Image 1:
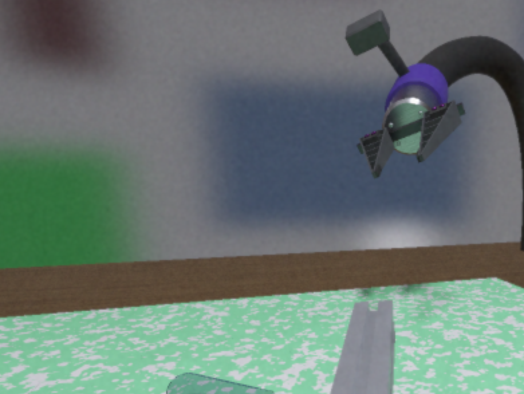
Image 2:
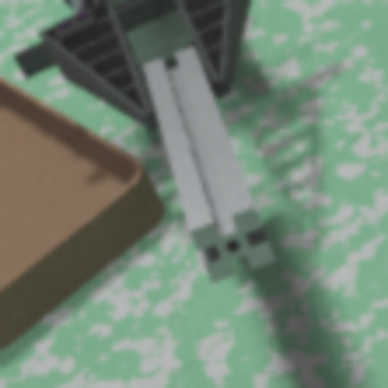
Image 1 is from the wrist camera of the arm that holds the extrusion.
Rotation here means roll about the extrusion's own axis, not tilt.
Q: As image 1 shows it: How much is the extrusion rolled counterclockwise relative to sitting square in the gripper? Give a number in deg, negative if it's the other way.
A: 4
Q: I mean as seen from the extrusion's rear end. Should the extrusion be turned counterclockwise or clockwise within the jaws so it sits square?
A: clockwise
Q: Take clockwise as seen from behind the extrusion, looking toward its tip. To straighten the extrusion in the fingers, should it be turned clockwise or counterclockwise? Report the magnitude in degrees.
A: clockwise, 4°
